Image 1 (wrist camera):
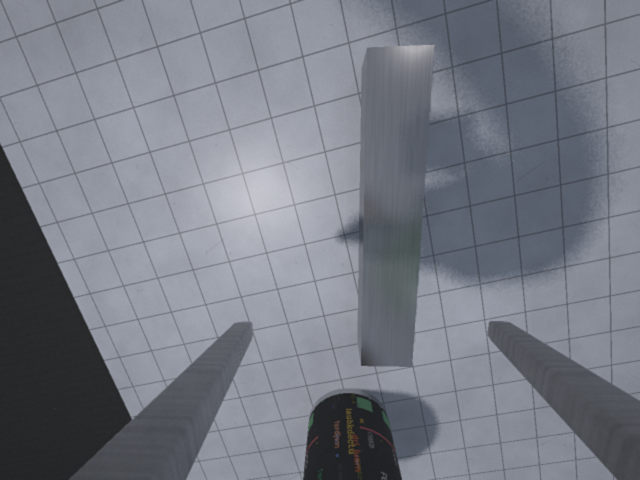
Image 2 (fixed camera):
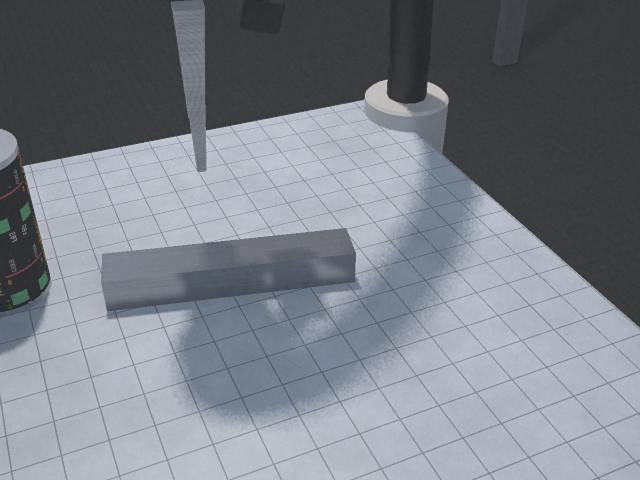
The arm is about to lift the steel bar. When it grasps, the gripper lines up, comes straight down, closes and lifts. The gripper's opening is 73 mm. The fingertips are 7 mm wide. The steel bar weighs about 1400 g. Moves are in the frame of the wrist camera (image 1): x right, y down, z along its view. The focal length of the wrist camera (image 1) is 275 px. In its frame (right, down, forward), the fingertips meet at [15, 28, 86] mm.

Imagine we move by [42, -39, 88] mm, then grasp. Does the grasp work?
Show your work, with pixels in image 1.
Open fingertips: [351, 222] and [468, 220]
Their height above the table: 15 mm
Way in: clear.
The fingers overlap it by 13 mm from their tips.
Width at the pads: 33 mm
Once gripped, the pads press on it head-on.
Weight: about 1400 g
Center of mass: [387, 223], 2 mm horizontally from the middle of where it's gripped
The pads can hold that.
Answer: Yes
